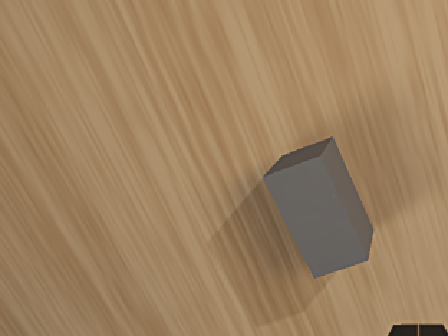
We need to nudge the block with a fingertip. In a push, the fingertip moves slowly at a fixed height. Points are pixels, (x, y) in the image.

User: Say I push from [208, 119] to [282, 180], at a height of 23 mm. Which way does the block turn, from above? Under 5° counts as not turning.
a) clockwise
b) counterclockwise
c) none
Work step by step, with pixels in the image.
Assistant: In the image, it goes mostly right.
The center of mass is at [323, 206]. Projected to the push's height, it's at [321, 211].
The push's line passes through the center of mass.
Pushing right, through the center of mass, slides it with almost no turn.
Answer: c
